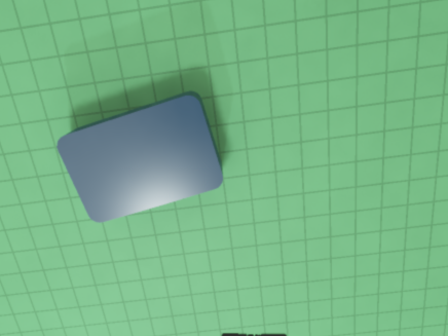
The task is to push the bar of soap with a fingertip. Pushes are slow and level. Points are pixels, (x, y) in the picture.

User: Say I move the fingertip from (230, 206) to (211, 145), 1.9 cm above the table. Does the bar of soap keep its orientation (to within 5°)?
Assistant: No.

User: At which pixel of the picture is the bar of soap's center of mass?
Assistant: (144, 157)

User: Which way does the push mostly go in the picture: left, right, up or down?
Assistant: up
